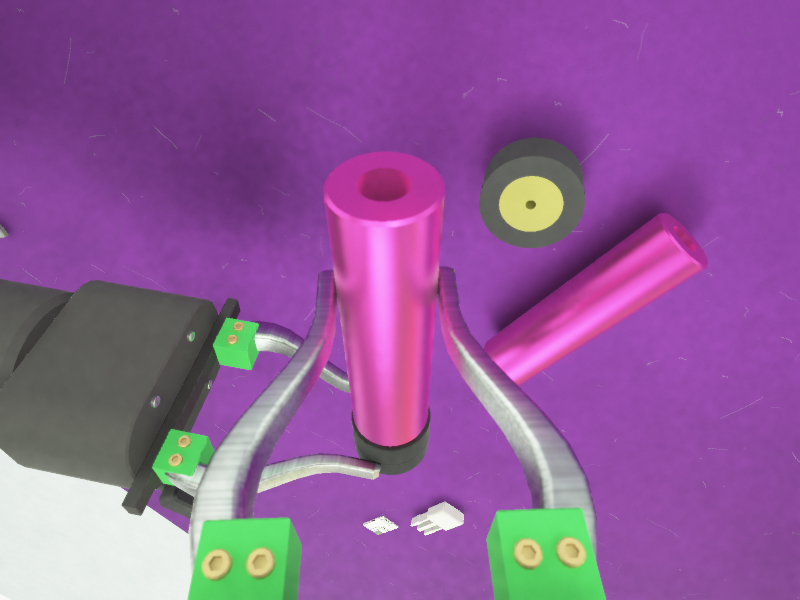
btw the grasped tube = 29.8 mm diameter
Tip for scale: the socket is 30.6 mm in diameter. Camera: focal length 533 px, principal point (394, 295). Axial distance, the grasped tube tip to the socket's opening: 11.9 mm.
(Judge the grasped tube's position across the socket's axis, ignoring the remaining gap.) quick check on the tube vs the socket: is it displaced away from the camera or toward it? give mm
toward the camera, 5.6 mm
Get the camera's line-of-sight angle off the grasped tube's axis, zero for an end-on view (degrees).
29
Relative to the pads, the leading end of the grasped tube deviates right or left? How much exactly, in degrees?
0 deg
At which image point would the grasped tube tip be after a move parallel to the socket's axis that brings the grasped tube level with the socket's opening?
(390, 425)
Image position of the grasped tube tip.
(390, 411)
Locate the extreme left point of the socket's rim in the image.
(354, 414)
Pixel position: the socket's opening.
(390, 413)
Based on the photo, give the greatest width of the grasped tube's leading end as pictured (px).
74
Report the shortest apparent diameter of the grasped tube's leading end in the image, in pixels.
66
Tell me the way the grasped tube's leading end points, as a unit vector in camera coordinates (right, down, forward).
[0.01, 0.66, 0.75]
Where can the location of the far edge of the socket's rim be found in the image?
(390, 382)
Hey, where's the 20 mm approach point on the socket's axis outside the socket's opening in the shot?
(390, 388)
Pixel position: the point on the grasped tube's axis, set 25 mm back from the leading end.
(389, 377)
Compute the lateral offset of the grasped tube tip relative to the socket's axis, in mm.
5.6
